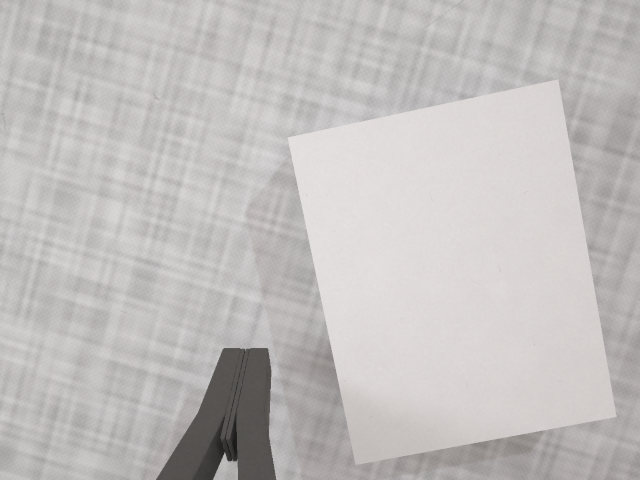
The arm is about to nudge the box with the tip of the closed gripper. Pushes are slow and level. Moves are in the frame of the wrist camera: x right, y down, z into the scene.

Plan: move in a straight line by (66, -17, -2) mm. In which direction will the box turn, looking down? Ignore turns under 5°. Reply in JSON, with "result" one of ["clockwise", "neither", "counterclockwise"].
{"result": "counterclockwise"}

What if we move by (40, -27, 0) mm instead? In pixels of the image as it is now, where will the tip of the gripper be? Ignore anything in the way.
(363, 282)
